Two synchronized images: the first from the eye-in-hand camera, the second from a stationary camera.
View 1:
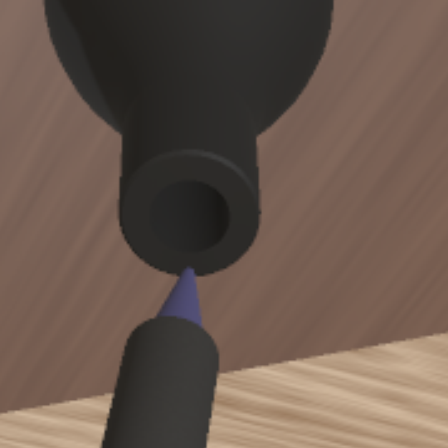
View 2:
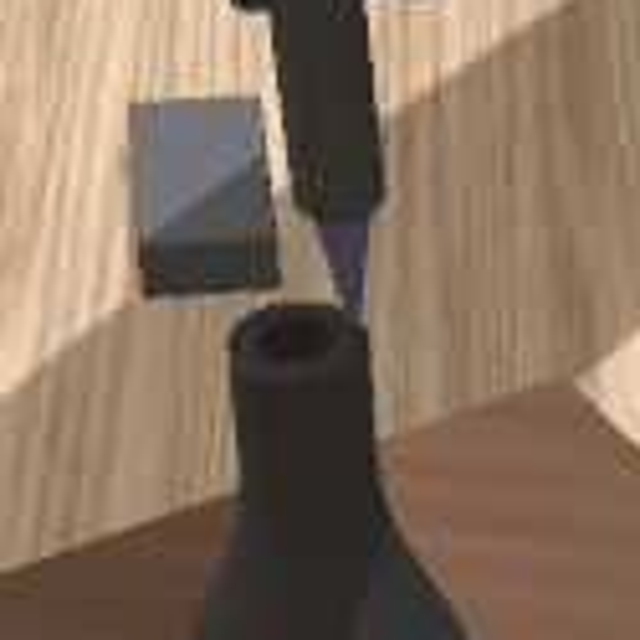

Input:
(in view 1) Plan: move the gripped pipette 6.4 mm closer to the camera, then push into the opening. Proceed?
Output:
No. Swing the gripped pipette's back end 6 degrees right and 3 degrees farther from the camera, pivoting on its leading end. Then make that move, and slide it straight in.
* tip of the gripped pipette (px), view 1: [188, 273]
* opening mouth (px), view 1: [189, 217]
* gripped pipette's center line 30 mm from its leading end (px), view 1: [158, 427]
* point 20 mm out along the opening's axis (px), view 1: [189, 323]
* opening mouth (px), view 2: [297, 338]
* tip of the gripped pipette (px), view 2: [354, 320]
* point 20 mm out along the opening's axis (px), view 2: [284, 180]
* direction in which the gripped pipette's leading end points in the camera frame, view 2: [-0.04, 0.65, 0.76]
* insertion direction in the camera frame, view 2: [-0.05, 0.73, 0.68]
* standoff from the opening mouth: 1.1 mm
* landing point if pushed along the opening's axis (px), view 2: [354, 329]
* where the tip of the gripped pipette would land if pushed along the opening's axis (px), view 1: [188, 268]

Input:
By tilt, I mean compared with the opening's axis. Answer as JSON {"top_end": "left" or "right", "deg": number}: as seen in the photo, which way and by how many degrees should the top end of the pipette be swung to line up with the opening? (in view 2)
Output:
{"top_end": "right", "deg": 2}

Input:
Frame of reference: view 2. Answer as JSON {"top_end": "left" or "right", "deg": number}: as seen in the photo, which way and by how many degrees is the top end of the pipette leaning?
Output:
{"top_end": "left", "deg": 2}
